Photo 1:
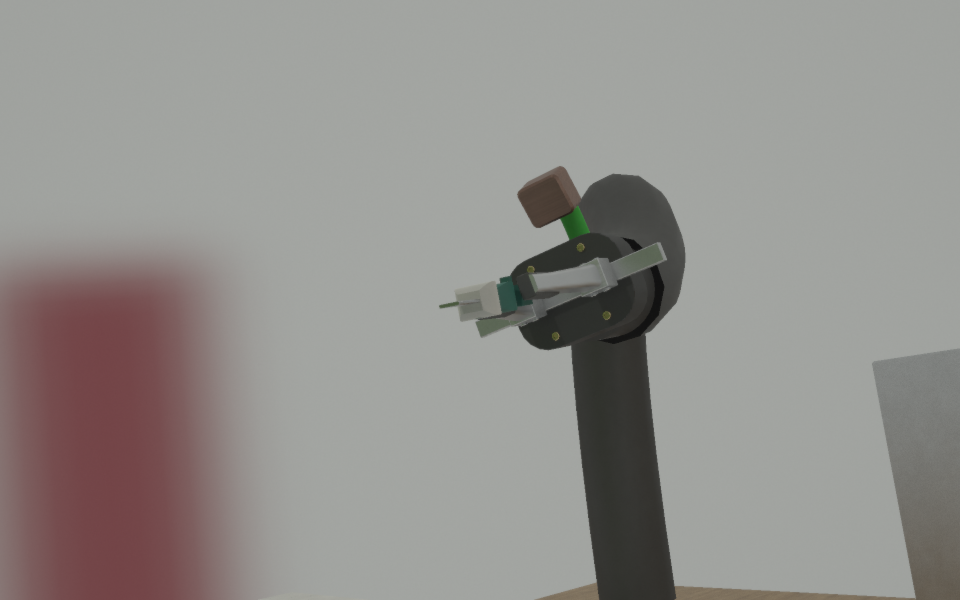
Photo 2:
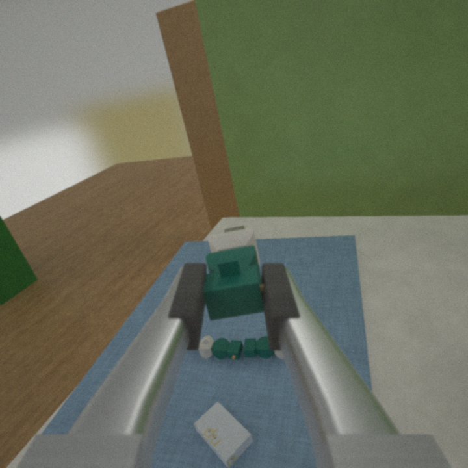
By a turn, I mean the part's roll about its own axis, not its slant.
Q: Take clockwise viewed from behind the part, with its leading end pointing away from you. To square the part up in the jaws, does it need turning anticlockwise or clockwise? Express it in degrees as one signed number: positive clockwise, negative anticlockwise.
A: 11
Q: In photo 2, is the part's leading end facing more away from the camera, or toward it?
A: Away
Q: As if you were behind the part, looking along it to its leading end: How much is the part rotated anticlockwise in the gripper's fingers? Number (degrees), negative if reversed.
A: 11
